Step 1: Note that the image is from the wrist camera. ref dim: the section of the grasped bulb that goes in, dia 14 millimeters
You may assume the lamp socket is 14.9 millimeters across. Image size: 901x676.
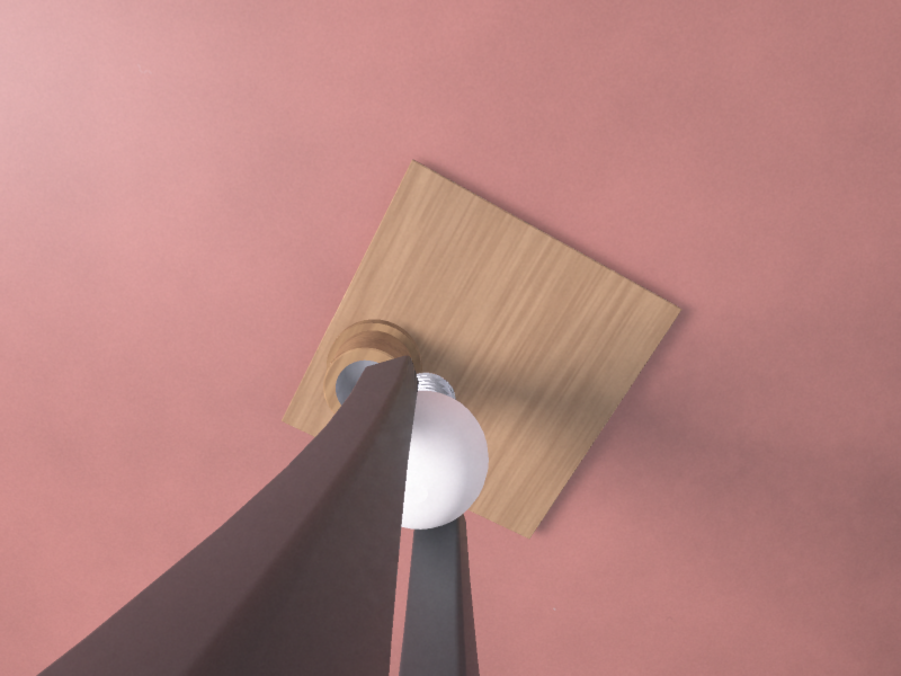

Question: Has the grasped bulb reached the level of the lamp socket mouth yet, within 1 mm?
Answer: No
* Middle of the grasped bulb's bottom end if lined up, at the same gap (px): (365, 393)
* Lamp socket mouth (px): (366, 389)
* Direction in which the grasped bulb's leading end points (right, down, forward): [0.00, -0.29, 0.96]
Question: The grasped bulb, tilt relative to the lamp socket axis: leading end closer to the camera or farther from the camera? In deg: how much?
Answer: 0.0 degrees
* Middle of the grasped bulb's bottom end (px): (426, 398)
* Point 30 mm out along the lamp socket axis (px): (346, 446)
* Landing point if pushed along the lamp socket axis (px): (426, 394)
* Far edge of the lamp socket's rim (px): (360, 417)
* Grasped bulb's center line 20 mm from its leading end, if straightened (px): (422, 435)
